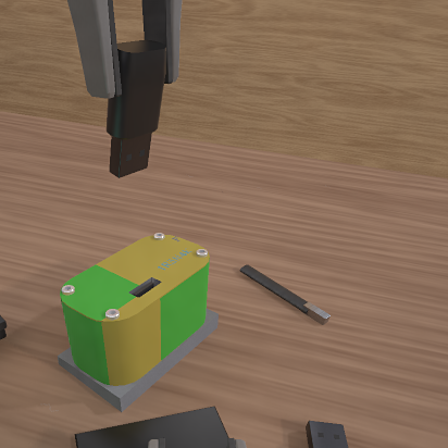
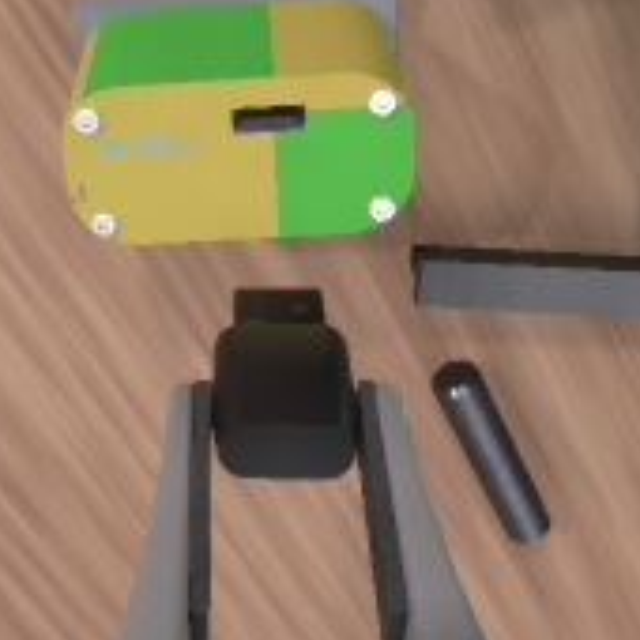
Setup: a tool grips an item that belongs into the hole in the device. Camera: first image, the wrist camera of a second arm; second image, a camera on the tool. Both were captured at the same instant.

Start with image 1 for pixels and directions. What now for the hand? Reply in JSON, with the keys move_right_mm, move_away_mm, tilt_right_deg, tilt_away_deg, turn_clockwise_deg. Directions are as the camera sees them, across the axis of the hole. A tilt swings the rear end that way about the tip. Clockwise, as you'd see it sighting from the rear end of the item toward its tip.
{"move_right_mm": 3.5, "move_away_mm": -4.0, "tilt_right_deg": -9, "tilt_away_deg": 8, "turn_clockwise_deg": -4}
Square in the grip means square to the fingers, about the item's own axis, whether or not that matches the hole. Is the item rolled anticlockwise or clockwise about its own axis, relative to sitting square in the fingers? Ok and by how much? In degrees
0.2 degrees clockwise
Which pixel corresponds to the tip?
(128,170)
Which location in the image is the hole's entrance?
(145,287)
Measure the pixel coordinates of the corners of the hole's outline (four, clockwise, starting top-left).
(128,292), (151,277), (162,281), (138,297)
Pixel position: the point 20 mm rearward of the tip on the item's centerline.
(135,100)
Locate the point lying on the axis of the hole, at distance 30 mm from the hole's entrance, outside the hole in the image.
(141,207)
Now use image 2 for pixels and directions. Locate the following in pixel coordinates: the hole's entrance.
(269,119)
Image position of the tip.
(277,301)
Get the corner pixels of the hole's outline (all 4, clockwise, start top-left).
(231,108), (305,104), (306,129), (233,134)
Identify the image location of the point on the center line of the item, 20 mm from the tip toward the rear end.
(282,384)
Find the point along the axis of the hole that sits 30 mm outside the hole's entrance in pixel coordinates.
(276,226)
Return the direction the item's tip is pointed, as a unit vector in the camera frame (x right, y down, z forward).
[0.06, -0.32, 0.95]
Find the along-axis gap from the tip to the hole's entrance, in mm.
40
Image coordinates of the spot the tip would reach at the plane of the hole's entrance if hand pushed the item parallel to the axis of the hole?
(268,145)
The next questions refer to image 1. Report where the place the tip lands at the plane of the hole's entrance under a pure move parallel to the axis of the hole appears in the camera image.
(135,281)
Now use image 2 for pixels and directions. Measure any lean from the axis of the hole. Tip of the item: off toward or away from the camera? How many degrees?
Away, 11.9°
